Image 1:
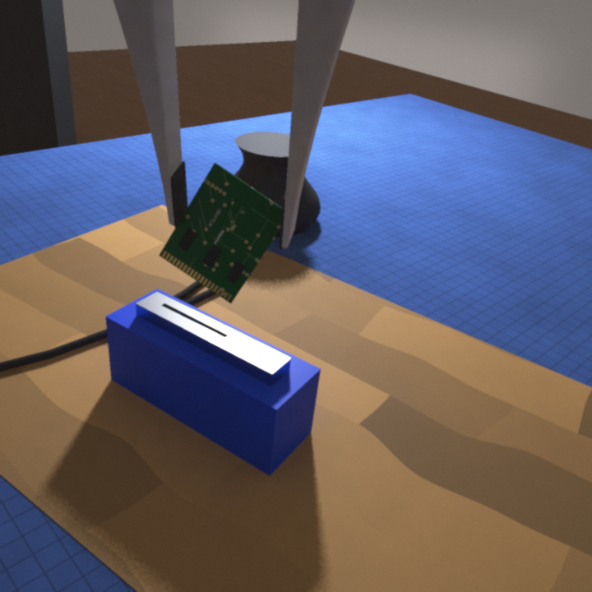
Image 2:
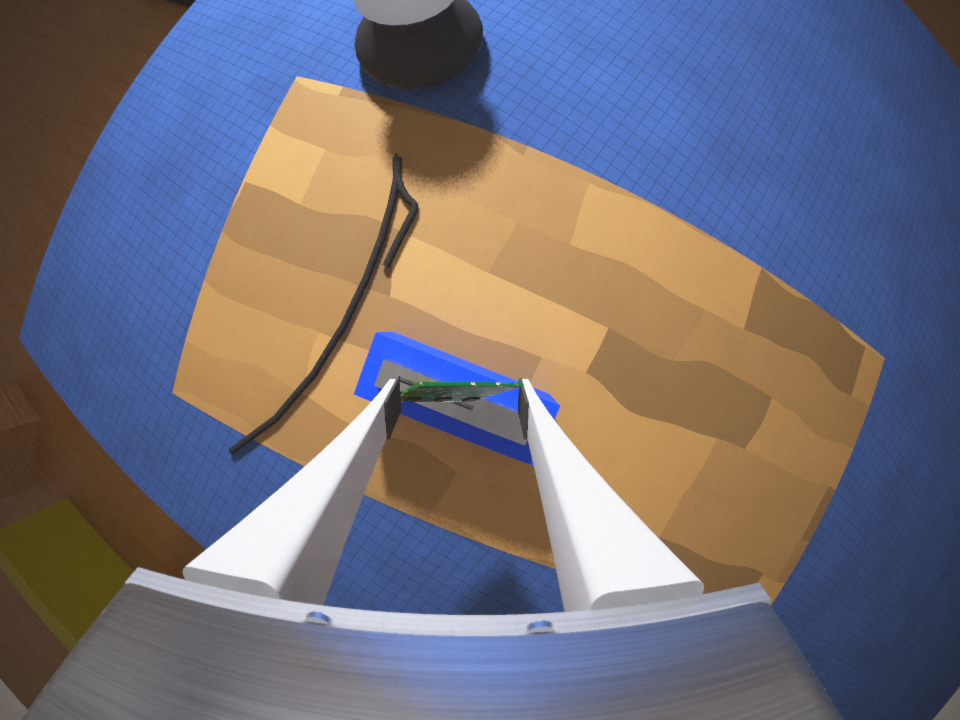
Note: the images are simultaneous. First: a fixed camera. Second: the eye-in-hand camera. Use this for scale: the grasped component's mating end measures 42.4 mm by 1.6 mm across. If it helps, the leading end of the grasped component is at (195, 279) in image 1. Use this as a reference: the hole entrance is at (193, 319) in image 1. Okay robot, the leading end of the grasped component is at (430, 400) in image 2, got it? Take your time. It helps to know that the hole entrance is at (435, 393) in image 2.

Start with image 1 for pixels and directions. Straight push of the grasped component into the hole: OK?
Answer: No. Swing the grasped component's back end 29 deg left and 7 deg to the near side, pivoting on its leading end. Roll it 22 deg clockwise, as seen from its back end. Move the grasped component 0.05 cm left. Then guide it straight in.
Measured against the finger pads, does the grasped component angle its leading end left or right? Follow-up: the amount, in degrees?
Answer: 24 deg left
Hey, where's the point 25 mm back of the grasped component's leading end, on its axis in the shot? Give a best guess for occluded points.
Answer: (221, 238)
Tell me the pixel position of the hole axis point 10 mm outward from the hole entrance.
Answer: (194, 303)
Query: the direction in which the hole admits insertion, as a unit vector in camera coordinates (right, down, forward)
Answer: [-0.10, 0.84, 0.53]
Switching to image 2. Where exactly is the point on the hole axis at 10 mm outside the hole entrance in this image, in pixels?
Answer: (432, 396)
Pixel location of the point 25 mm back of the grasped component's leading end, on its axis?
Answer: (448, 393)
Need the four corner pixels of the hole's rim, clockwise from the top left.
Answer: (398, 375), (473, 406), (471, 410), (397, 380)
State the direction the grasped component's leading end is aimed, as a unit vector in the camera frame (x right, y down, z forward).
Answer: [-0.40, 0.19, 0.90]
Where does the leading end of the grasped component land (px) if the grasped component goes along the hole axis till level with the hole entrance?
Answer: (435, 392)
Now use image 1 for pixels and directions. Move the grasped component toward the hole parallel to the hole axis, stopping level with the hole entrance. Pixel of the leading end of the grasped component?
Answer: (195, 319)
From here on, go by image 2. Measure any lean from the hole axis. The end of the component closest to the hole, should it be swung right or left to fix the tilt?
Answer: It should be swung right.
